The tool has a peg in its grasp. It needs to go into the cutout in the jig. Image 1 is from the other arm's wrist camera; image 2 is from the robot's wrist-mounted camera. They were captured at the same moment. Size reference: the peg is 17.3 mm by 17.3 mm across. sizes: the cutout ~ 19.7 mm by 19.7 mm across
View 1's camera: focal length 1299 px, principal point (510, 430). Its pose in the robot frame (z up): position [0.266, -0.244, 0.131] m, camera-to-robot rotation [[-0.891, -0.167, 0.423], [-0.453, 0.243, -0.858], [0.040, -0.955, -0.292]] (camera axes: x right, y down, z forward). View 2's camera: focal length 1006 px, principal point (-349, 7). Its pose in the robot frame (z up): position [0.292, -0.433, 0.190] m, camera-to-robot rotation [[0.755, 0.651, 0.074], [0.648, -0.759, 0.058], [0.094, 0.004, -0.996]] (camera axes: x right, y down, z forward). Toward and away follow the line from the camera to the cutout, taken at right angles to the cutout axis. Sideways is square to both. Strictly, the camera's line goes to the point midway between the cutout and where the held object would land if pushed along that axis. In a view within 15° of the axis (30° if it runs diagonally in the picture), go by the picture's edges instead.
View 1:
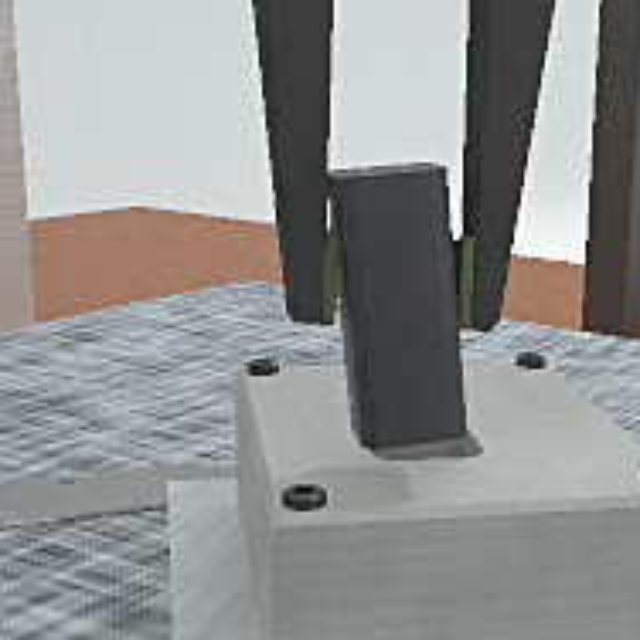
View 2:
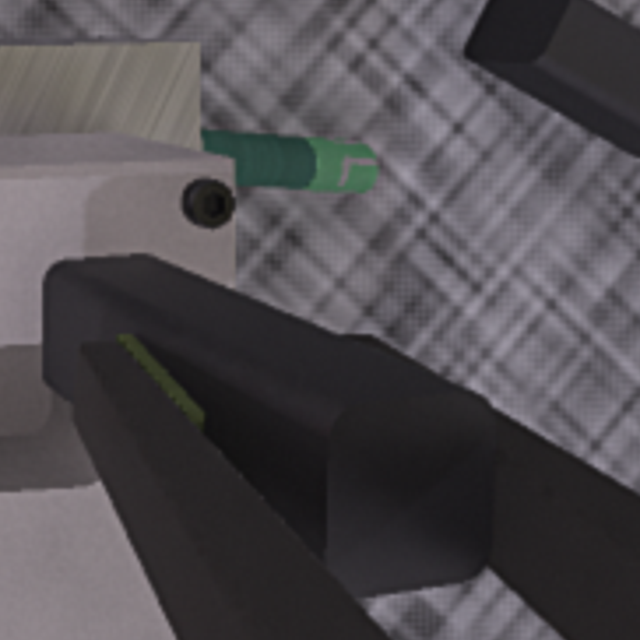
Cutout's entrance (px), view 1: (421, 441)
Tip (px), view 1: (408, 430)
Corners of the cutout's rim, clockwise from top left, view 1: (358, 427), (463, 423), (489, 456), (375, 461)
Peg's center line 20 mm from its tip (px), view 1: (397, 311)
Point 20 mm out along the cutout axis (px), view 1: (424, 331)
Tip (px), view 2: (103, 322)
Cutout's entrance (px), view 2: (41, 416)
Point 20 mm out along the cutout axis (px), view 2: (124, 488)
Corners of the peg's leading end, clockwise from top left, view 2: (42, 260), (163, 251), (162, 382), (41, 395)
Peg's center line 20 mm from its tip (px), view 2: (219, 387)
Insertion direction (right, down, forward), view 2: [-0.09, 0.00, 1.00]
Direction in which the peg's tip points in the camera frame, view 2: [-0.19, -0.04, 0.98]
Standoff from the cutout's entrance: 0.68 cm
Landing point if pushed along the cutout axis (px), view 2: (76, 306)
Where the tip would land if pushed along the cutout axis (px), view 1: (407, 469)

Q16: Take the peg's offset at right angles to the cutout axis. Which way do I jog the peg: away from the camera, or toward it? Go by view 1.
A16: away

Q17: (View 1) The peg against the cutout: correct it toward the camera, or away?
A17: away

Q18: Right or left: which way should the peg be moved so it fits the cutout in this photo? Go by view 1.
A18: right

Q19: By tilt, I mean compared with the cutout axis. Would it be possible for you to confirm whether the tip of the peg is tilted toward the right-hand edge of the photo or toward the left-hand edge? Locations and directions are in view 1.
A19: It is tilted toward the right-hand edge.

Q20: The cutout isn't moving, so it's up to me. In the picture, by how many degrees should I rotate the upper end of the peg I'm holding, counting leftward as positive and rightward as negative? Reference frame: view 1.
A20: -6°
